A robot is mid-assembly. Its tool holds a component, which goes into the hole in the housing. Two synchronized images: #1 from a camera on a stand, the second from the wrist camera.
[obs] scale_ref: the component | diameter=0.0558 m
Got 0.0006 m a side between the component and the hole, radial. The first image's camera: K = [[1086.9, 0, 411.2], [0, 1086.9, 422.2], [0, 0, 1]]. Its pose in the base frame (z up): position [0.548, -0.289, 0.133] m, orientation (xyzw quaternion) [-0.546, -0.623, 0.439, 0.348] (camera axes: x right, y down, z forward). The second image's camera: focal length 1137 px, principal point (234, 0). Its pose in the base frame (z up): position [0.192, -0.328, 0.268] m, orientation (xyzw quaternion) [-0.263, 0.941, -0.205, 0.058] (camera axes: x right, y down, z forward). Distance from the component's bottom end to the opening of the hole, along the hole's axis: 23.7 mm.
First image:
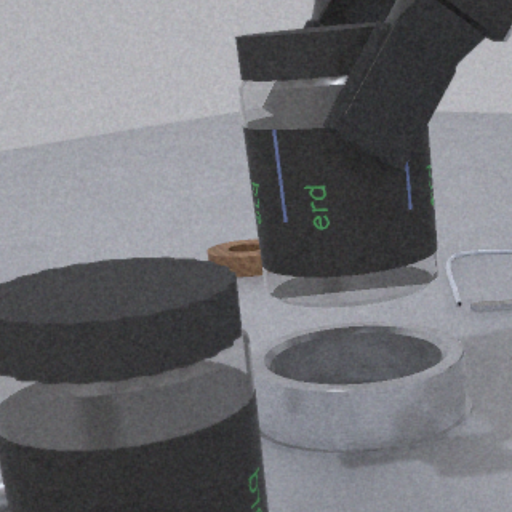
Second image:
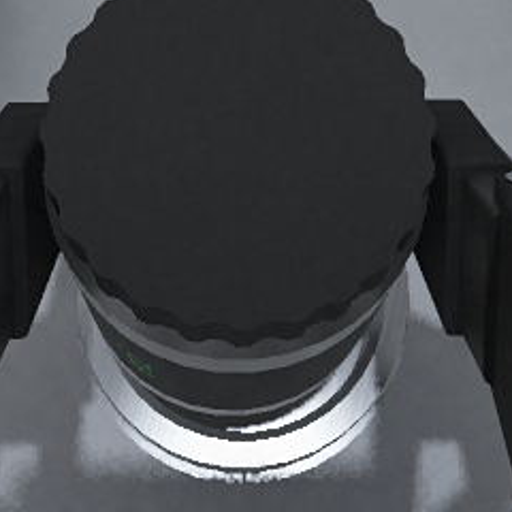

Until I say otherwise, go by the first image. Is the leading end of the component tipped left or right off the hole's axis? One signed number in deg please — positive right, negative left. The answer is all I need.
2

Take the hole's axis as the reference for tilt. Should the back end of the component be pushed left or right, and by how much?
Right, 2°

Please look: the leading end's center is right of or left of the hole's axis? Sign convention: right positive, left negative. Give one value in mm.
1

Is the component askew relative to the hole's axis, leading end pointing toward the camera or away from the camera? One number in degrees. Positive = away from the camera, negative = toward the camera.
0

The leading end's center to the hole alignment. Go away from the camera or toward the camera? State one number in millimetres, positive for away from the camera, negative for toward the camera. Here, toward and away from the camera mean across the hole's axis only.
2
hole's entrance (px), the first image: (356, 352)
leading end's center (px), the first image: (353, 284)
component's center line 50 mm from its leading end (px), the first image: (335, 124)
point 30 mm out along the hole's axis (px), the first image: (350, 263)
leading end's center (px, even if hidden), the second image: (231, 265)
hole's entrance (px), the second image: (242, 289)
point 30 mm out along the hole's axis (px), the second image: (243, 259)
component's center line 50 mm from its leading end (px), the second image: (235, 188)
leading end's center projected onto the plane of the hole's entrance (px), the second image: (232, 288)
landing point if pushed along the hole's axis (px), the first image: (358, 354)

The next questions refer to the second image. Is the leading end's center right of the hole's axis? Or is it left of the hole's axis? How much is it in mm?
left, 2 mm

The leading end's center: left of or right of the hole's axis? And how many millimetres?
left, 2 mm
